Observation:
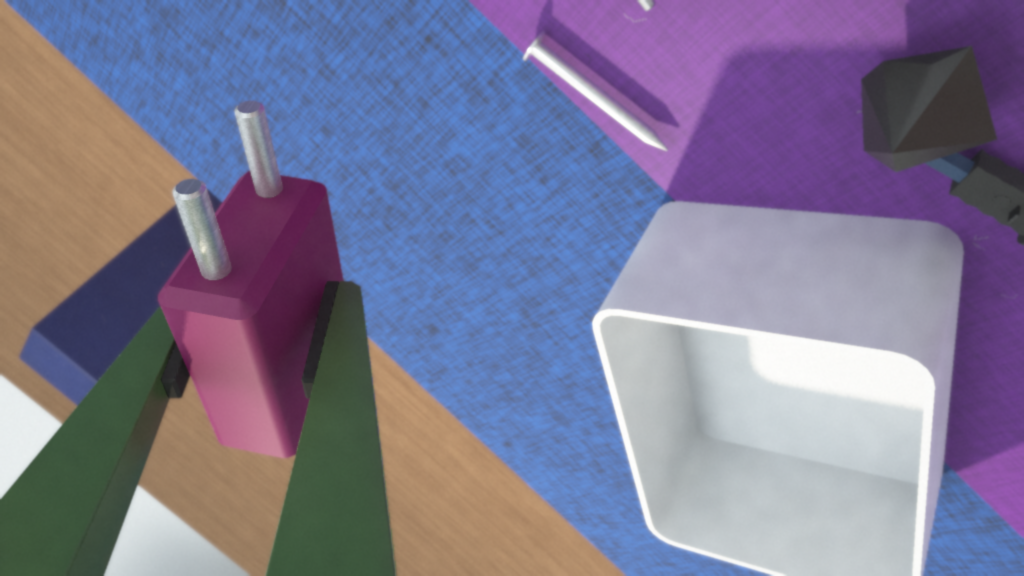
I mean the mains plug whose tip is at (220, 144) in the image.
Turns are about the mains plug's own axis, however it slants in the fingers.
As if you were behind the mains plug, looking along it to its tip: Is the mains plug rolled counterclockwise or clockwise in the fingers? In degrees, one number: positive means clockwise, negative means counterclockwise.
-13
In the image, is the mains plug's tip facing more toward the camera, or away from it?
Toward
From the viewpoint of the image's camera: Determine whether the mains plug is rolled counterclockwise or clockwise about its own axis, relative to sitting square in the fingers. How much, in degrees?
13° clockwise
